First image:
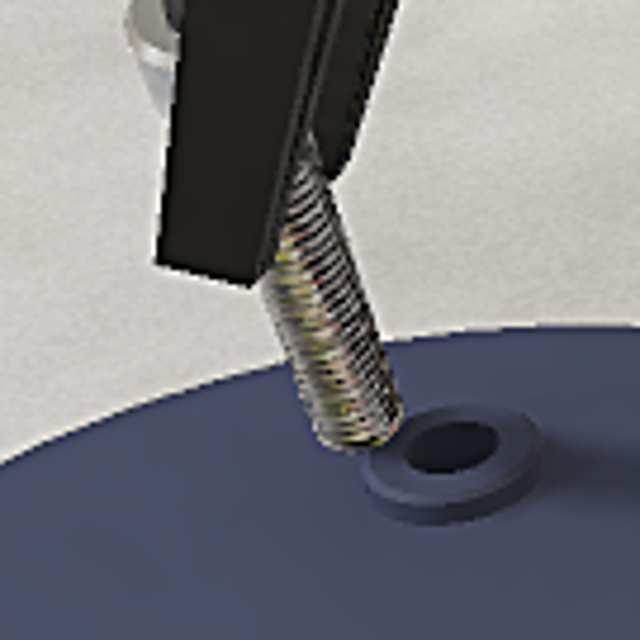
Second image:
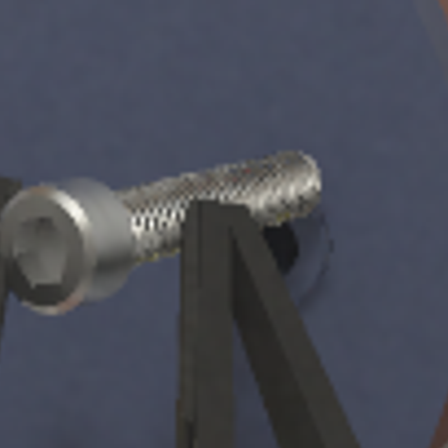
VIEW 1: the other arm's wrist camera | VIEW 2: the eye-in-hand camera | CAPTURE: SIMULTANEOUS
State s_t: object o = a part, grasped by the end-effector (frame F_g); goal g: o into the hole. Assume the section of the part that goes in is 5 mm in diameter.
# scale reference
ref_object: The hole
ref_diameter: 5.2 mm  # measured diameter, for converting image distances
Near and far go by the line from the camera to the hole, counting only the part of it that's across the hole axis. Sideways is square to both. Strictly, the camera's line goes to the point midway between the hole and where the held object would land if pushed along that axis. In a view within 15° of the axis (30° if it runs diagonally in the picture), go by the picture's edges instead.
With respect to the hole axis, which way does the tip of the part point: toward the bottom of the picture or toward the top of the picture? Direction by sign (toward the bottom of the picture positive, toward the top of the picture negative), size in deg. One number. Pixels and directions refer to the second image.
1
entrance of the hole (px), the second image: (264, 246)
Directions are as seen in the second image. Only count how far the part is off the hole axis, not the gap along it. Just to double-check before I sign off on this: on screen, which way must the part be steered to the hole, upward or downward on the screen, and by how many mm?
Downward, 5.0 mm
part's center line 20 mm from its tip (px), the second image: (157, 219)
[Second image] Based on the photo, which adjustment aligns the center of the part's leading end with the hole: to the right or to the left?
left
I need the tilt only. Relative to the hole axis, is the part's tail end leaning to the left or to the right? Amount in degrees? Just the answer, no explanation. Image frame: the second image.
22° left
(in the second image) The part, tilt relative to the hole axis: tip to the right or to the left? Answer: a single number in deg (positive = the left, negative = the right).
-22
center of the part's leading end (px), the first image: (360, 419)
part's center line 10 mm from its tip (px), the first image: (321, 313)
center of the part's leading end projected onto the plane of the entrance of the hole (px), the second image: (296, 180)
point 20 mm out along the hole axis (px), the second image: (228, 307)
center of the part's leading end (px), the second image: (295, 183)
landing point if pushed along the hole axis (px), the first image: (362, 433)
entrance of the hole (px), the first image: (452, 447)
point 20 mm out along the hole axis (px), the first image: (396, 132)
